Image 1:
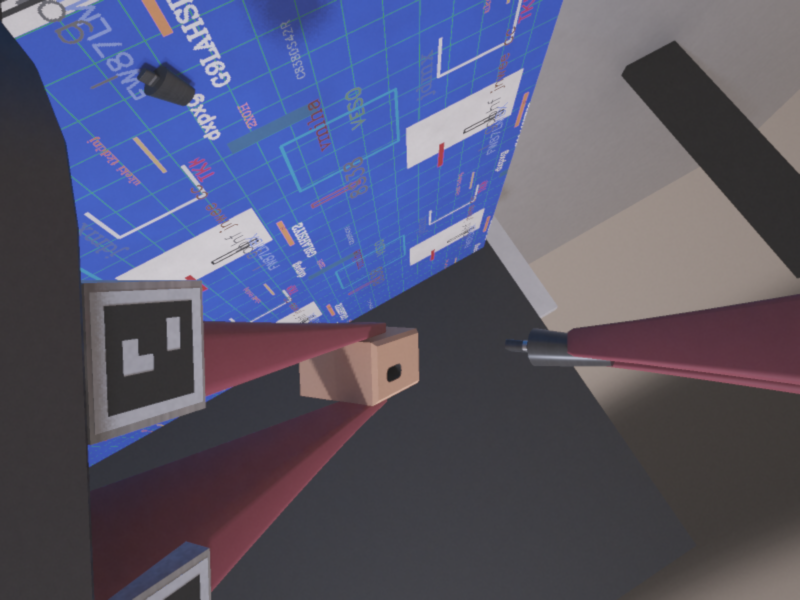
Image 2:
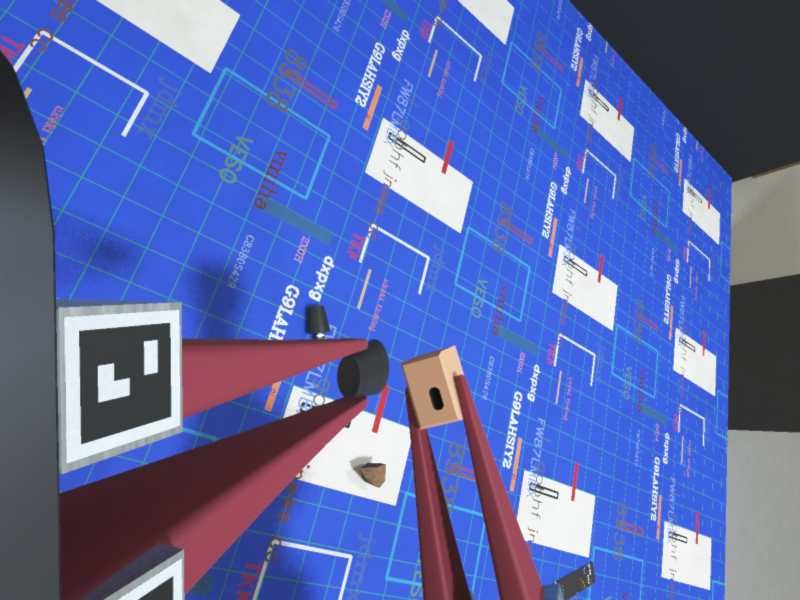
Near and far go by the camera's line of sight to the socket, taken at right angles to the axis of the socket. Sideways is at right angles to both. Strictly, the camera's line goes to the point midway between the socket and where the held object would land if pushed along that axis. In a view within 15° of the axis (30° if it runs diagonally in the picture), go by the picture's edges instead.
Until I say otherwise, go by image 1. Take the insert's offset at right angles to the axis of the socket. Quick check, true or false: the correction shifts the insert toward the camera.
True
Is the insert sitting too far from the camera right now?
Yes
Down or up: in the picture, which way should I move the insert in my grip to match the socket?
down
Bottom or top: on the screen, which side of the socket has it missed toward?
top
